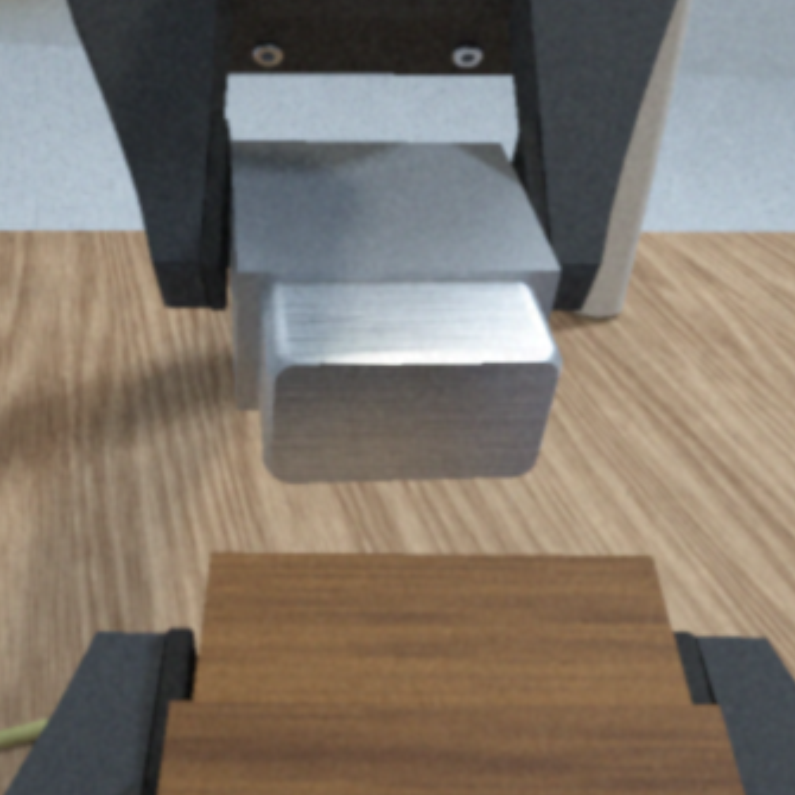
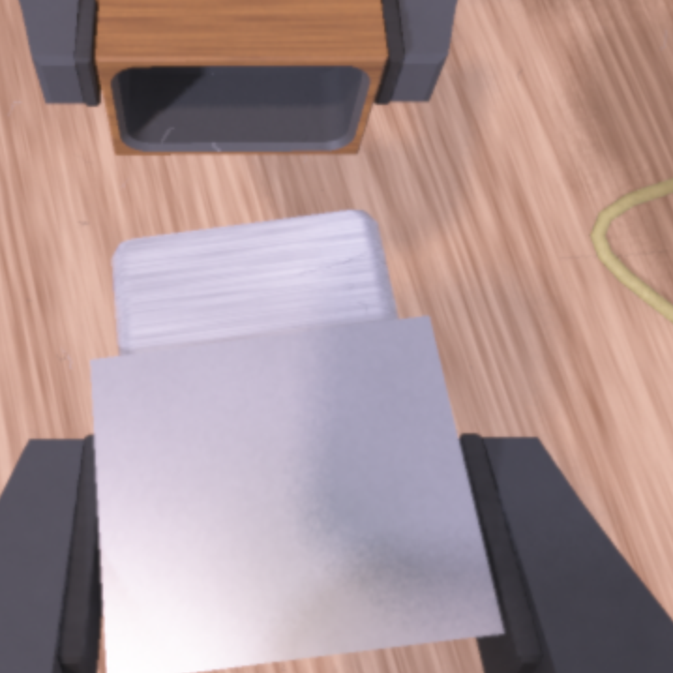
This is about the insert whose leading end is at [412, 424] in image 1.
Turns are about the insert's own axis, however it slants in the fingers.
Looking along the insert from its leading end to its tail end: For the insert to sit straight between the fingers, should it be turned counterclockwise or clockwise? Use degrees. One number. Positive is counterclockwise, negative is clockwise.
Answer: 4
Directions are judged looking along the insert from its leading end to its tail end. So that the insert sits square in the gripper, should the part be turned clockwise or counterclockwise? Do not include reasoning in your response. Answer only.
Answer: counterclockwise
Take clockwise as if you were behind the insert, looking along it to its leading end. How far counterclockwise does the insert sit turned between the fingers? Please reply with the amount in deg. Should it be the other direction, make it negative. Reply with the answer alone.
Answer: 4
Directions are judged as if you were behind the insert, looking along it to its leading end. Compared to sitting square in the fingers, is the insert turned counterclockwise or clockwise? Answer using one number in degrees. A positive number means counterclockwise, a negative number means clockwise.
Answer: 4
